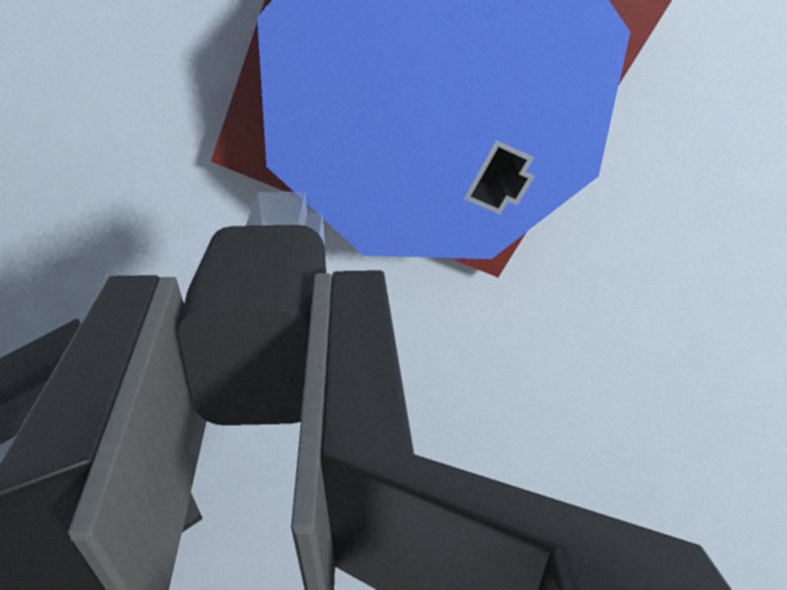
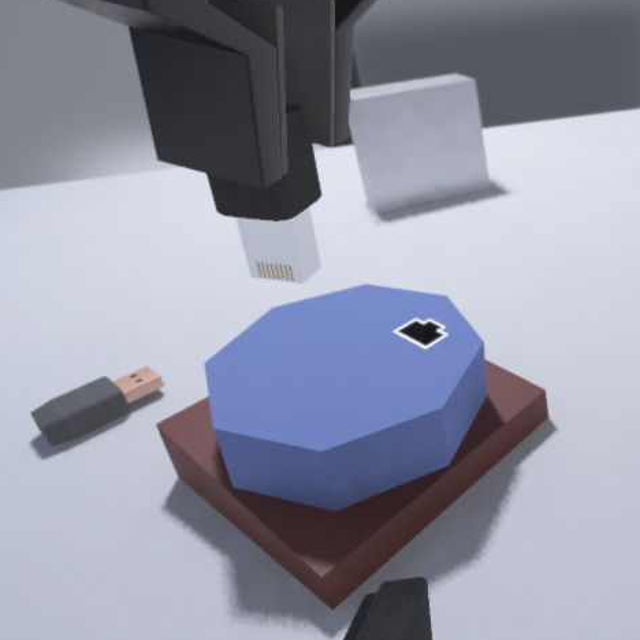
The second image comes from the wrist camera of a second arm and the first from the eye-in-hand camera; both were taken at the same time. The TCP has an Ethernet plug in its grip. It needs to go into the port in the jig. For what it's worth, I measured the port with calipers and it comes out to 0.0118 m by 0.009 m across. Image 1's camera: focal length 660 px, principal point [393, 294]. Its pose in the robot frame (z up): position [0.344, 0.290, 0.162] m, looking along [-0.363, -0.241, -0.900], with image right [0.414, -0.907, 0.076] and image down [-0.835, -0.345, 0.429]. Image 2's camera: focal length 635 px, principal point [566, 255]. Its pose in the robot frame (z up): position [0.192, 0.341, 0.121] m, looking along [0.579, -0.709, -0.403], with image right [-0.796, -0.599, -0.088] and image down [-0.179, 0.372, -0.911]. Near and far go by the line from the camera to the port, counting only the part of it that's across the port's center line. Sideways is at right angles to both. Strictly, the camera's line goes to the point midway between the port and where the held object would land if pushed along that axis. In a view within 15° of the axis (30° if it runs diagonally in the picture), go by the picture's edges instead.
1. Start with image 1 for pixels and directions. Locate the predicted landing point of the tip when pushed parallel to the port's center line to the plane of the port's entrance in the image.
[308, 139]

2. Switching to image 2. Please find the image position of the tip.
[286, 273]

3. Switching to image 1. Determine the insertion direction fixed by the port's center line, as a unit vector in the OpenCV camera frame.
[-0.03, -0.53, 0.85]

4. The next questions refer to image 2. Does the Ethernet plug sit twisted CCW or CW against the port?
It sits twisted 25° CCW.

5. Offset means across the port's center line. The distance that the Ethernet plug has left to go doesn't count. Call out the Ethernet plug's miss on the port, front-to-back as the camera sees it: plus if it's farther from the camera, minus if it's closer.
-27.6 mm

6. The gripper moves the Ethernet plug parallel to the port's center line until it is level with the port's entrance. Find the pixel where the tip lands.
[320, 420]

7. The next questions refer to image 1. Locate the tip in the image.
[285, 228]

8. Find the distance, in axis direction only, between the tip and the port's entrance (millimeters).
39.5 mm

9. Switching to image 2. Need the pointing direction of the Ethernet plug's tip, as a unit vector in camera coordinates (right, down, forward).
[-0.01, 0.88, 0.47]

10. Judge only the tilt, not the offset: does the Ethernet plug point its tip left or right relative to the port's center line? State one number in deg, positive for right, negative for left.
0

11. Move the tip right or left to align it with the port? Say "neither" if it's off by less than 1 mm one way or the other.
Right

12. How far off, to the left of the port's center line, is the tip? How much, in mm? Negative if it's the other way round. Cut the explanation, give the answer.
27.4

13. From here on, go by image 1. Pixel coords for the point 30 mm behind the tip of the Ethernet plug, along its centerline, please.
[253, 352]

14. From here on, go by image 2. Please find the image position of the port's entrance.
[420, 333]

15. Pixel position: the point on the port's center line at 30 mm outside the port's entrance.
[409, 237]

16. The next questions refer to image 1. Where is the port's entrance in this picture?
[498, 178]
